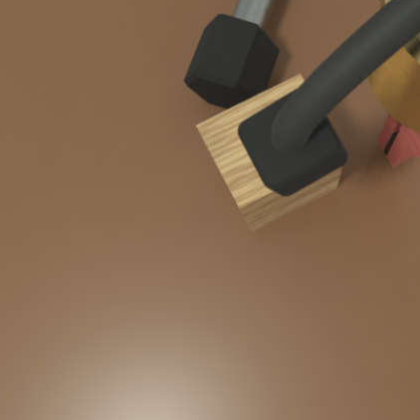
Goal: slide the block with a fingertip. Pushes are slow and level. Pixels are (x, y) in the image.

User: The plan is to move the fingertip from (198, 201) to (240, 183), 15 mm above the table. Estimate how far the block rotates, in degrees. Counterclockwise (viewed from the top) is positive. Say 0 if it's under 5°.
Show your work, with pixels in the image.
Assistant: In the image, it goes mostly right.
The center of mass is at (273, 160). Projected to the push's height, it's at (275, 170).
The push's line passes through the center of mass.
Pushing right, through the center of mass, slides it with almost no turn.
Answer: 0
